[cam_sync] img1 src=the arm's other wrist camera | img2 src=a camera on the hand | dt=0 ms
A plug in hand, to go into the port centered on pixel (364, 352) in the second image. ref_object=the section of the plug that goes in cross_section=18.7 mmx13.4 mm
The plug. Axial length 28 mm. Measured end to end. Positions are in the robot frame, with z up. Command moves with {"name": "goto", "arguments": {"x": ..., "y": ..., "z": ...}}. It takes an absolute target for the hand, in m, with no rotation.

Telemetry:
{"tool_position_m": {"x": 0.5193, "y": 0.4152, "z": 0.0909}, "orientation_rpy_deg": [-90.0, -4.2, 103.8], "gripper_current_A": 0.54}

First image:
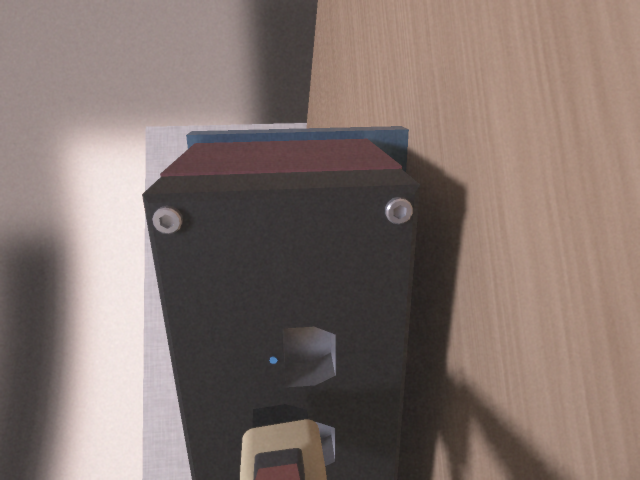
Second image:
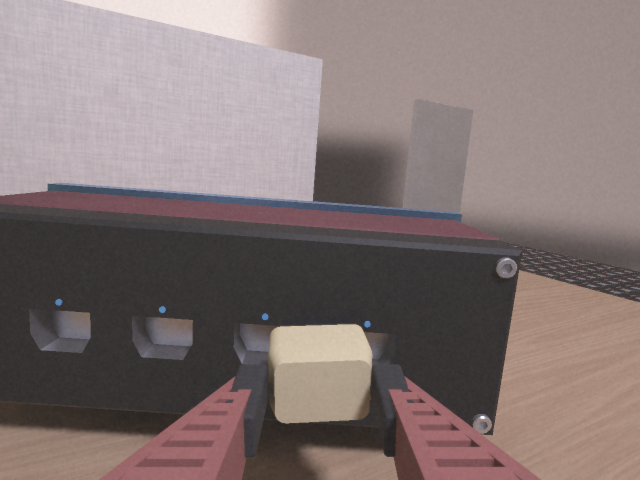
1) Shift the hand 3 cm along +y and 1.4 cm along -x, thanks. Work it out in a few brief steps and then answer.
Now at {"x": 0.5193, "y": 0.4152, "z": 0.0909}
Move by {"x": -0.0140, "y": 0.0300, "z": 0.0000}
x: 0.5193 - 0.0140 = 0.5053
y: 0.4152 + 0.0300 = 0.4452
z: 0.0909 + 0.0000 = 0.0909
So: {"name": "goto", "arguments": {"x": 0.5053, "y": 0.4452, "z": 0.0909}}
